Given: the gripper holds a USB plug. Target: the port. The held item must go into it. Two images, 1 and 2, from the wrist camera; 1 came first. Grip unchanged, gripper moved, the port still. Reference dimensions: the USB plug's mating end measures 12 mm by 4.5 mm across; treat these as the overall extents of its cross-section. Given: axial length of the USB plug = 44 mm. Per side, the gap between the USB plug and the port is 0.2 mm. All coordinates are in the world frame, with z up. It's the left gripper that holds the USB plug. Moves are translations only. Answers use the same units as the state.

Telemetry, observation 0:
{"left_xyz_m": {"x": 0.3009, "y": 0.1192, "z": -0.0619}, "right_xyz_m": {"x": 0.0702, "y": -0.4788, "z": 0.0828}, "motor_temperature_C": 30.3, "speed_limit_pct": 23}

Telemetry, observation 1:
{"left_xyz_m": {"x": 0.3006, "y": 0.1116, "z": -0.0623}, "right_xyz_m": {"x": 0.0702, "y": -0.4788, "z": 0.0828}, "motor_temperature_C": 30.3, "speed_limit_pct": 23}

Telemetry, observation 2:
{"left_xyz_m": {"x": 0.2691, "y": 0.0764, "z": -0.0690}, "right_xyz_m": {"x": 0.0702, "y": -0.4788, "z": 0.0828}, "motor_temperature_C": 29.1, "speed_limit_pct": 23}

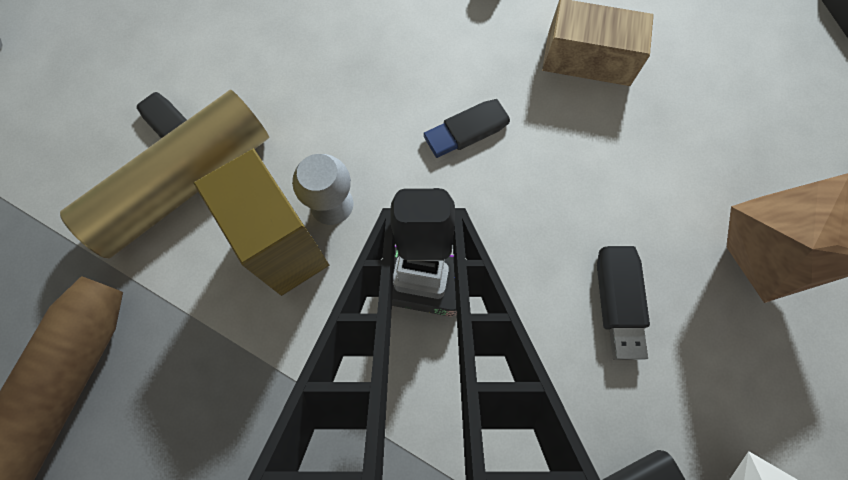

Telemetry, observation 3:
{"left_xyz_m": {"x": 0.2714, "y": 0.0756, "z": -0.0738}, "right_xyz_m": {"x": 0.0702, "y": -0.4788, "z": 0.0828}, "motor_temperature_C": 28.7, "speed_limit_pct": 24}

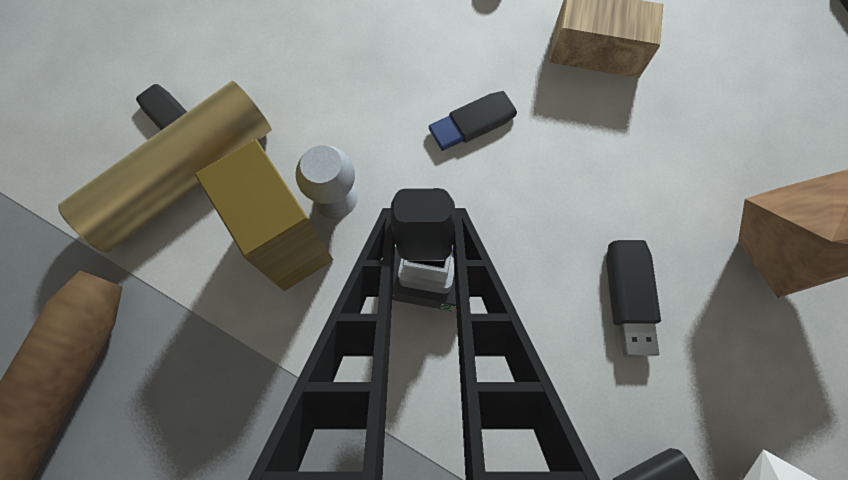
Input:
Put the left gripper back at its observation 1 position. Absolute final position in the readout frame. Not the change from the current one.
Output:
{"x": 0.3006, "y": 0.1116, "z": -0.0623}
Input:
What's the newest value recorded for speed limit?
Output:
24%
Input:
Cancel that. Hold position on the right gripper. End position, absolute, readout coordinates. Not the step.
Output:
{"x": 0.0702, "y": -0.4788, "z": 0.0828}
